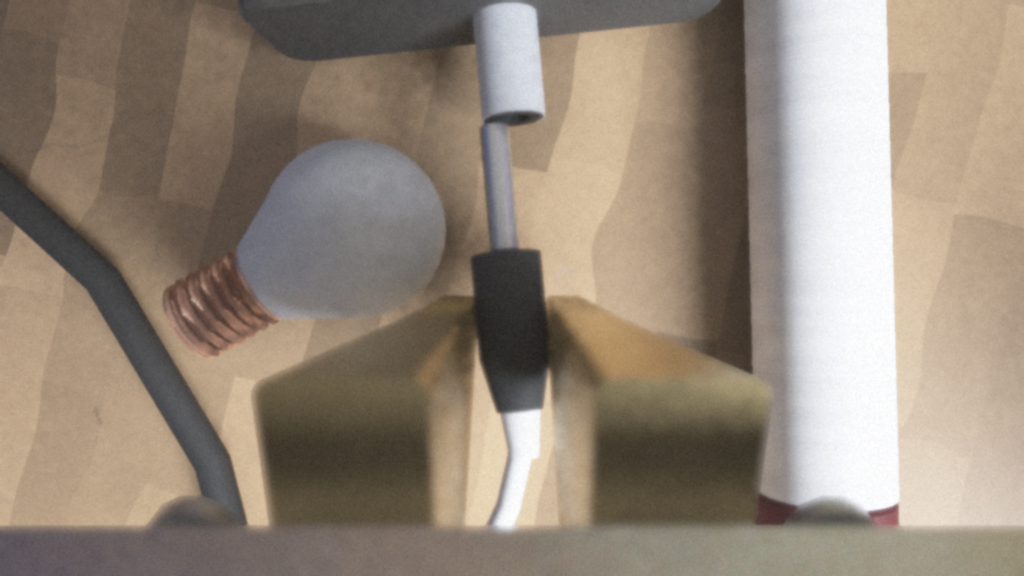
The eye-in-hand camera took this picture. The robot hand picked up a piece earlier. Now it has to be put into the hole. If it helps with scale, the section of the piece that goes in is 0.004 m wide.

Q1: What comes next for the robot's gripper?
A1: Tilt the piece's rear end 4° to the far side, pivoting on its tip. Shift the piece 2.8 mm right and 0.8 mm to the near side. Then guide it straight in.
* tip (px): (493, 123)
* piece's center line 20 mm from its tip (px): (506, 269)
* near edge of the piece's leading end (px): (493, 120)
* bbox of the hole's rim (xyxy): [496, 113, 530, 123]
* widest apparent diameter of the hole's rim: 34 px
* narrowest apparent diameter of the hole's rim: 9 px
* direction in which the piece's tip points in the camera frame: [-0.09, -0.99, 0.09]
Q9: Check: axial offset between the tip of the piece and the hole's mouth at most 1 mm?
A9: yes
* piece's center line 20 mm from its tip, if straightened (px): (506, 270)
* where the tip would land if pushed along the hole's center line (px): (493, 122)
